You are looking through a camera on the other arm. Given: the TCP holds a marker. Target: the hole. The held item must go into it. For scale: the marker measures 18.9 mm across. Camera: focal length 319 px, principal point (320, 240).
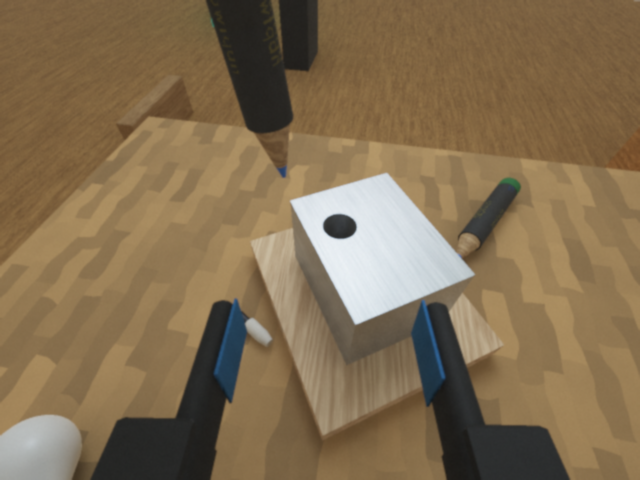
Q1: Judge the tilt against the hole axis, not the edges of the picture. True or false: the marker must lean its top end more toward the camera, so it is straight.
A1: True
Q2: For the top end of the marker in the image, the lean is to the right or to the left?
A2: left
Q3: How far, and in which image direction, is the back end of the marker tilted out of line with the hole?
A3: 7° to the left
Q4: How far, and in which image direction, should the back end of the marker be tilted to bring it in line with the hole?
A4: 7° to the right
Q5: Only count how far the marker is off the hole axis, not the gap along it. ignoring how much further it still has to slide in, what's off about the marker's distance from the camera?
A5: it's too close
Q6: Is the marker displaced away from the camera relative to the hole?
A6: No
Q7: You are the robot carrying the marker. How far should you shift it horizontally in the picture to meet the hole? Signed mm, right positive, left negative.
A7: +27.9 mm
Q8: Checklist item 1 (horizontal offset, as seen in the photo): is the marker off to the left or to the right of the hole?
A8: Left
